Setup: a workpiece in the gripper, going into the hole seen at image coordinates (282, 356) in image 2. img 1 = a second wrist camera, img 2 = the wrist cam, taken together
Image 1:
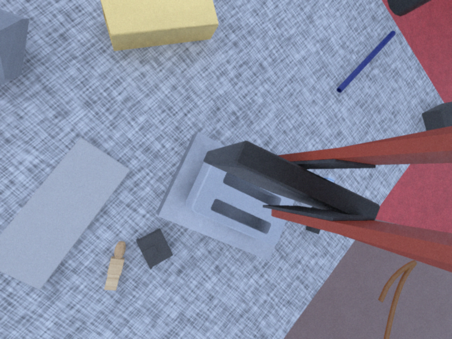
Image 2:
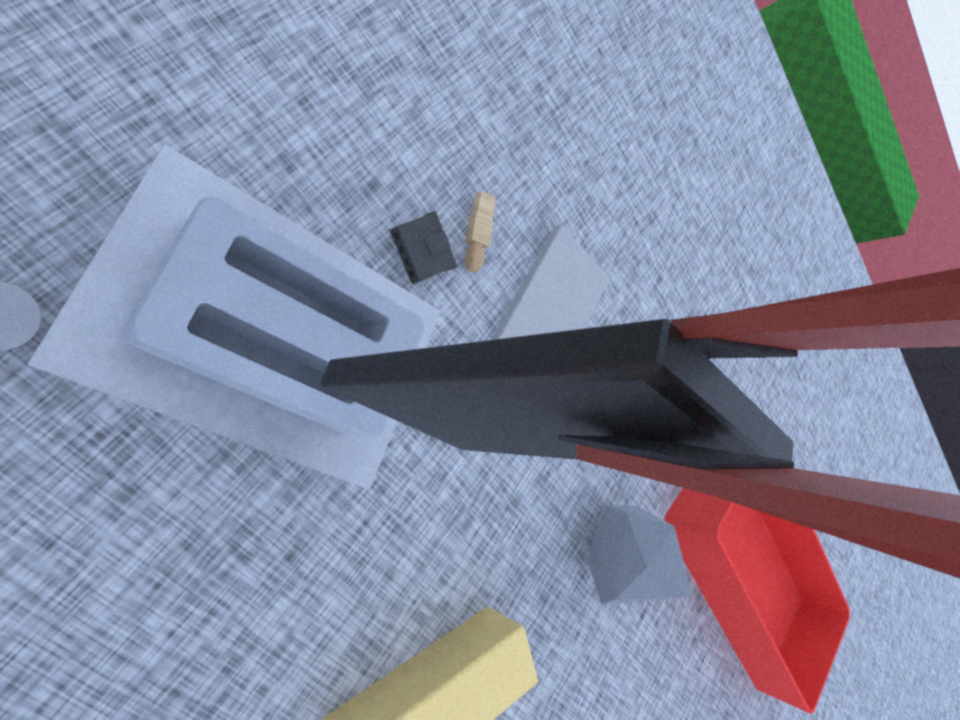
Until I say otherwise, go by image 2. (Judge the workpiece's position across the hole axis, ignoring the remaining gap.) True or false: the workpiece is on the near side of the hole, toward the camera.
False
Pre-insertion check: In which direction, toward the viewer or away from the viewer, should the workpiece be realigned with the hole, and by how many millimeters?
Toward the viewer, 25.4 mm
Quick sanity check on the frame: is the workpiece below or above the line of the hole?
Below
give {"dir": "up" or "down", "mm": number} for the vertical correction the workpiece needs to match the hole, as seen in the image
{"dir": "up", "mm": 16.5}
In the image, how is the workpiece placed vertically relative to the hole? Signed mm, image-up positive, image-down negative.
-16.5 mm
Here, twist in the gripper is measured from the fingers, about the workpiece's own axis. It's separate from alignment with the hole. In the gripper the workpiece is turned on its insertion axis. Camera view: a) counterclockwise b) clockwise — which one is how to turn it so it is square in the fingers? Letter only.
a
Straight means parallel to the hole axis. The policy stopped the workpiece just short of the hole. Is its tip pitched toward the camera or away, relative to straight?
Its tip is pitched toward the camera.
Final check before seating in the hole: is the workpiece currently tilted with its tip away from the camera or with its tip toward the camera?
It is tilted with its tip 8.3° toward the camera.
